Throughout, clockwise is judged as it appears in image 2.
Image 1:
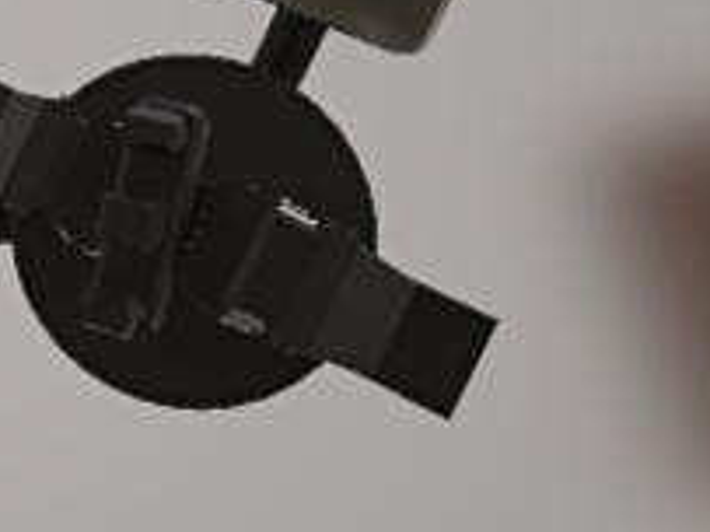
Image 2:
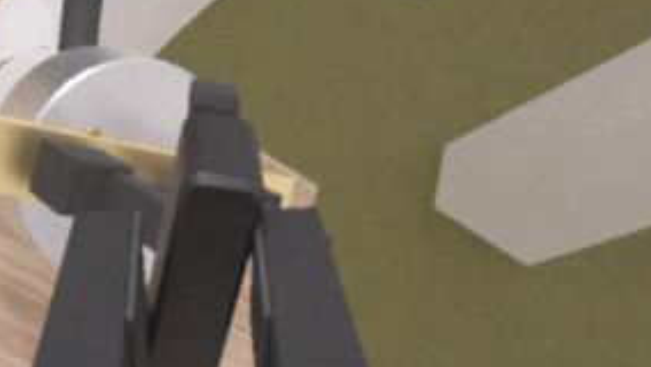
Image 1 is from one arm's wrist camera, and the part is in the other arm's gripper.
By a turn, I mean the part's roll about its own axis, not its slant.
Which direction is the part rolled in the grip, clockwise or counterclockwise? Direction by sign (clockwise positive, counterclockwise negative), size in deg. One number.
12
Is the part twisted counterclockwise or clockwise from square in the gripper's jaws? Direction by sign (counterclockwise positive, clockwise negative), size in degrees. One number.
-12
